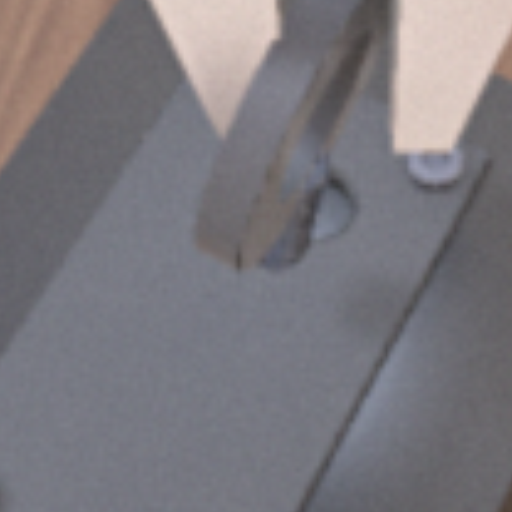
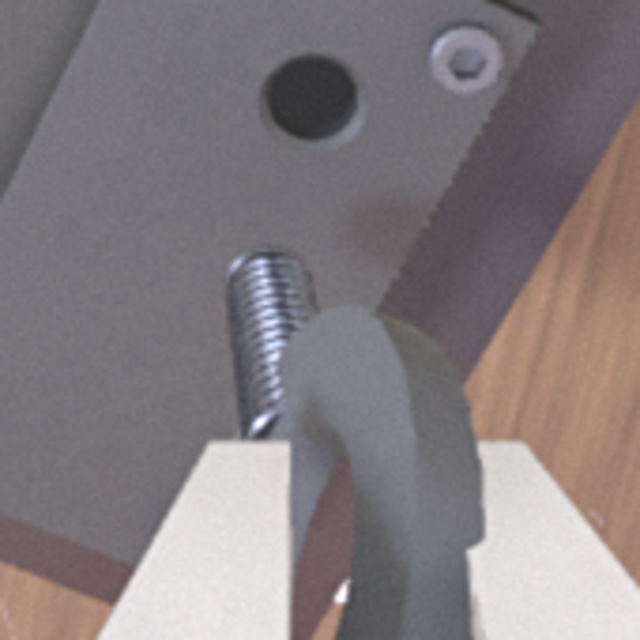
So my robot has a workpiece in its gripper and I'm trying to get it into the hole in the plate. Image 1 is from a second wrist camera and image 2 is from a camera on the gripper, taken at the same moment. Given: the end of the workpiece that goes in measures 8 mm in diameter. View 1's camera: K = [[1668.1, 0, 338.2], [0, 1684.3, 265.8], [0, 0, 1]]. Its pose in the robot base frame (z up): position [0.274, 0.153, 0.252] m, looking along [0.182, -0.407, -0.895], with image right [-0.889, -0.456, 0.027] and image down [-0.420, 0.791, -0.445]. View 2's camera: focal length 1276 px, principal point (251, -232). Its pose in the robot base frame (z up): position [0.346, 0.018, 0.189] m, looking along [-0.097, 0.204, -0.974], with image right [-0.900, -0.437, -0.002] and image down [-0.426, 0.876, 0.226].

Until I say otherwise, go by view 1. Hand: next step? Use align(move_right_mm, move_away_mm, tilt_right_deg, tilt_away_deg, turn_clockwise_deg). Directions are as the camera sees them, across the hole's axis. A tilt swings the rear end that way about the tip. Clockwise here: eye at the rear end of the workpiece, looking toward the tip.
align(4.8, 11.0, -6, 2, 0)
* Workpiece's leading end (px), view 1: (273, 239)
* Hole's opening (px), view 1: (316, 201)
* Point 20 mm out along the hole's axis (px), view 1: (318, 112)
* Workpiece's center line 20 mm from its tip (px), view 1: (292, 153)
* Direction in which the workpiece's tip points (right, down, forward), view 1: [-0.13, 0.40, 0.91]
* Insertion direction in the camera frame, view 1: [-0.03, 0.44, 0.90]
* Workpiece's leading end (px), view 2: (267, 282)
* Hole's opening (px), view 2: (313, 103)
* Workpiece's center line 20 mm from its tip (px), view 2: (298, 459)
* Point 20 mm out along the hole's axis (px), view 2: (324, 224)
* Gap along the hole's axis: 11.5 mm
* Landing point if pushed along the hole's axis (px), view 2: (266, 208)
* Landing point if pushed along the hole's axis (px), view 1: (274, 285)
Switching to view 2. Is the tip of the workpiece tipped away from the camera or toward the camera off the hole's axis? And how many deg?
Toward, 2.6°
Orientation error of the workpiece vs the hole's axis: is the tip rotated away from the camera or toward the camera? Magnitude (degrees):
Toward, 2.6°
